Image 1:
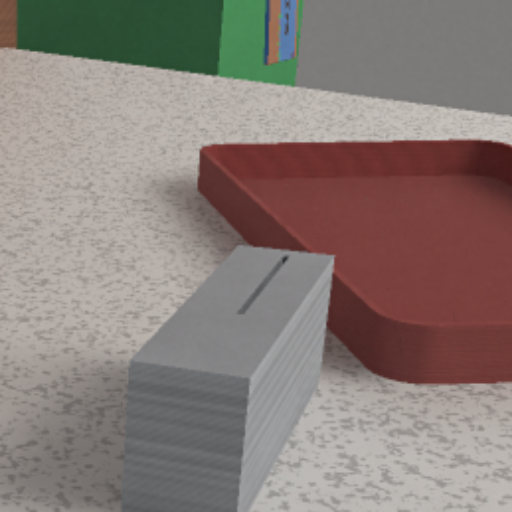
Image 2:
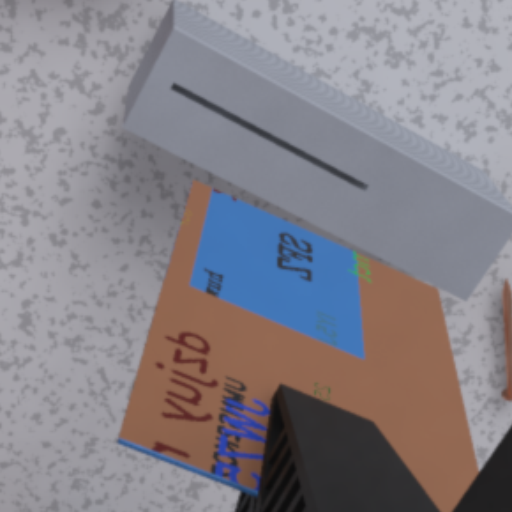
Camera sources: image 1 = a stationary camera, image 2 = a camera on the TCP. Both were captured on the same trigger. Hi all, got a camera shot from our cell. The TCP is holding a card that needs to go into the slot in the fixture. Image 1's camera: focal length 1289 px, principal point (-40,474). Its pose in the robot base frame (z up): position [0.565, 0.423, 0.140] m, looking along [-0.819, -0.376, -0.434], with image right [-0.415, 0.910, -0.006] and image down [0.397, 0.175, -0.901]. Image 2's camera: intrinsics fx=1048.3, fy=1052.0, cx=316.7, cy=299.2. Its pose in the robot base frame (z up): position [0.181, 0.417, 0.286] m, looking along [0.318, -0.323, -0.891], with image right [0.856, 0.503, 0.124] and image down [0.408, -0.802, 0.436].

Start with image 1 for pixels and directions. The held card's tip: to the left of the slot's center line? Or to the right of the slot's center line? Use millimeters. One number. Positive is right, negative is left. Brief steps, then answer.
Tip at (281,61), slot at (264,283)
Gap along the axis ≈ 56.1 mm
Pushed straight in, it lands at (258,288)
Its miss has a component of 5.3 px left
Scale that way ≈ 3.96 px/mm
Offset = 5.3 / 3.96 = 1.3 mm
=> -1.3
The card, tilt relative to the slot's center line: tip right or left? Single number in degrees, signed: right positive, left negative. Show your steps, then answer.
Tip at (281,61)
10 mm back along its center line: (282,16)
If it were straight, that would be at (285,16)
The difference has a component of 2.9 px left
At about 4.36 px/mm, that's 2.9 / 4.36 = 0.7 mm
Its back end leans asin(0.7 / 10) = 4° that way, so its tip points right
=> 4
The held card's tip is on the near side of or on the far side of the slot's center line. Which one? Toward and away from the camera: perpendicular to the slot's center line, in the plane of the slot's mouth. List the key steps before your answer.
Image 1: tip at (281,61), slot at (264,283)
Image 2: tip at (318,237), slot at (272,138)
Let g be the gap along the axis, d the offset away from image 1's camera, and s the offset to the right in image 1
s ≈ -1.3 mm
In image 1 it looks 52.3 mm out along the axis: 0.96 g + 0.29 d = 52.3
In image 2 it looks 3.3 mm across the axis (right is positive): -0.83 d + 0.56 s = 3.3
Solving: g = 55.9 mm, d = -4.9 mm
=> Near side
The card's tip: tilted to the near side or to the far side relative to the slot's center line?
Near side
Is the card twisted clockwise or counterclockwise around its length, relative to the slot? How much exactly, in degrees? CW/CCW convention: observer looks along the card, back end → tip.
Counterclockwise, 5 deg
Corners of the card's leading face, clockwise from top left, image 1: (264,65), (291,57), (295,57), (268,65)
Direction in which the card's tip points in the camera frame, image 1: [0.05, 0.95, 0.32]
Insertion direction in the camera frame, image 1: [0.01, 0.90, 0.43]
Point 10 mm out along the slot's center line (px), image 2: (276,151)
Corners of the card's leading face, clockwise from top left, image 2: (200,182), (432,285), (429,289), (198,185)
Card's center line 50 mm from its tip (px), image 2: (318,369)
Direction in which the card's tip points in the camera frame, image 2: [0.00, -0.46, 0.89]
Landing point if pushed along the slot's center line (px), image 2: (289,149)
